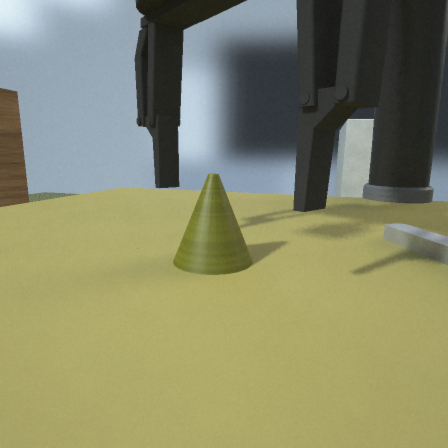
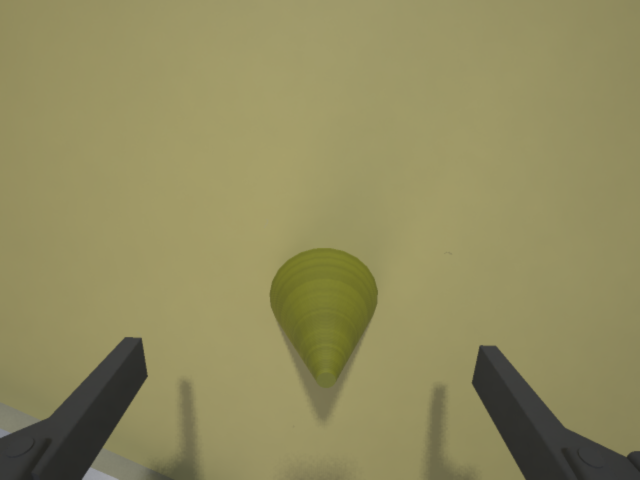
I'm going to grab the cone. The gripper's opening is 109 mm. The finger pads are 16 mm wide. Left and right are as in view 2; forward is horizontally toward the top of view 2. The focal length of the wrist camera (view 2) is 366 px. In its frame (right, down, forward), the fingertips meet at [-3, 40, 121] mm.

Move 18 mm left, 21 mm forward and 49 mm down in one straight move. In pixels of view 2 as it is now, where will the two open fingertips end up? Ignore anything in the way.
[145, 245] and [396, 251]

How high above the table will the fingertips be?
-11 mm

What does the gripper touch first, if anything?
The table

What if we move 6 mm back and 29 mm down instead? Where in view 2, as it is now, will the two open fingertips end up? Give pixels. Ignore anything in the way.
[179, 323] and [444, 329]

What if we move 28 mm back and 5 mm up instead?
[151, 435] and [469, 441]

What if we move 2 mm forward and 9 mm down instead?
[155, 336] and [466, 343]

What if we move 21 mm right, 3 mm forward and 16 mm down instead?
[221, 322] and [515, 329]

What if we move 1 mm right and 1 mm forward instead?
[148, 353] and [480, 361]
